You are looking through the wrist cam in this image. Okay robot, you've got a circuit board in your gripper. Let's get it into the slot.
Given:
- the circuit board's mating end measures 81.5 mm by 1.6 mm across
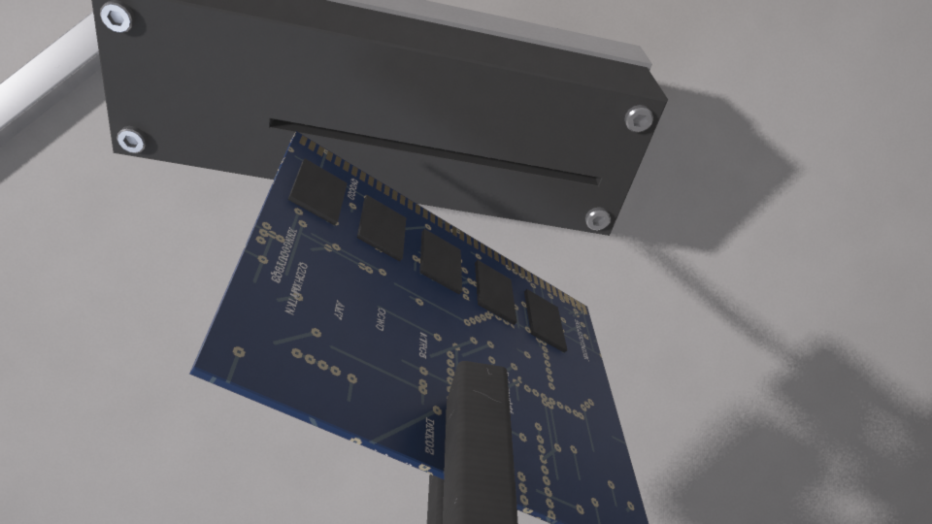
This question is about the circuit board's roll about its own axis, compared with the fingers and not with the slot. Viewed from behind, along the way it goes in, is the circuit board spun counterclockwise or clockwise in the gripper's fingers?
clockwise
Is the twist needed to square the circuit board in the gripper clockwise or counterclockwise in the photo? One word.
counterclockwise
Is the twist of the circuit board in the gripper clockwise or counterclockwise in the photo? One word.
clockwise
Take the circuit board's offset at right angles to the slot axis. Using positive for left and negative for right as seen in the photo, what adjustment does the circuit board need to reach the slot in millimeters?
+3 mm
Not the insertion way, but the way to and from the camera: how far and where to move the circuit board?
9 mm closer to the camera
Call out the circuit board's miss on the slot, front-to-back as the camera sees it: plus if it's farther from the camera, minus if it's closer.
+9 mm
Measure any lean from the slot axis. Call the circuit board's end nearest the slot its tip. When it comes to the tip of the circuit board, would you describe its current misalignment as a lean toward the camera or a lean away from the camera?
Away
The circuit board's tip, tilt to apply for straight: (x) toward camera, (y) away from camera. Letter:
x
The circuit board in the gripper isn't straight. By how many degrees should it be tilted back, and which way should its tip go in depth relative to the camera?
2°, tip toward the camera
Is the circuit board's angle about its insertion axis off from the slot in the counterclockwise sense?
No.
